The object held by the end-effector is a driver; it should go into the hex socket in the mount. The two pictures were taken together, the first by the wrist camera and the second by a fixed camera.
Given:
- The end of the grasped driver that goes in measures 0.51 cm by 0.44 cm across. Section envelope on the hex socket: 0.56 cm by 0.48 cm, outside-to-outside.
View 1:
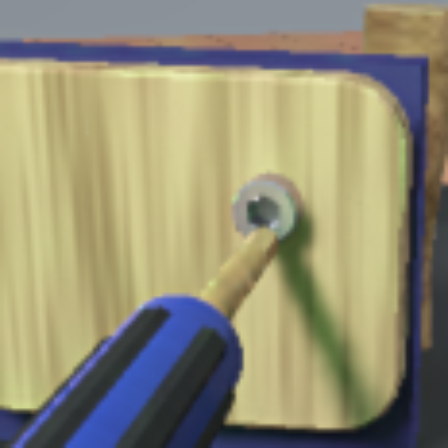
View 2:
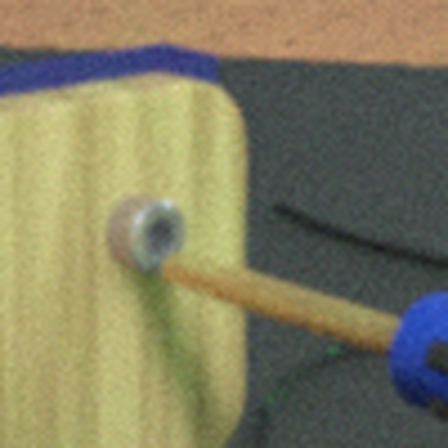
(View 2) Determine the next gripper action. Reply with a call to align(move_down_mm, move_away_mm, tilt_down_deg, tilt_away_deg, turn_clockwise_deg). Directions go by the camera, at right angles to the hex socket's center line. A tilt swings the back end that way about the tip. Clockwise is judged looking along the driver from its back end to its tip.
align(-3.1, -1.9, -1, -1, 1)
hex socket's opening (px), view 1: (263, 214)
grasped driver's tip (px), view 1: (264, 241)
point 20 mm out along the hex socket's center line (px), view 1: (234, 246)
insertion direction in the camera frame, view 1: [0.12, -0.38, 0.92]
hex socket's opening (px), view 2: (160, 238)
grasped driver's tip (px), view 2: (175, 266)
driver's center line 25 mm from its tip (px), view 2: (292, 305)
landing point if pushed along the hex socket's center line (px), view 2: (163, 263)
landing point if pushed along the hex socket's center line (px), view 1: (267, 237)
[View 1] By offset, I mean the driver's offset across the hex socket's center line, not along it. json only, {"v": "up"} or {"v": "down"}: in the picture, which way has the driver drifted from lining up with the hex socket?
{"v": "down"}
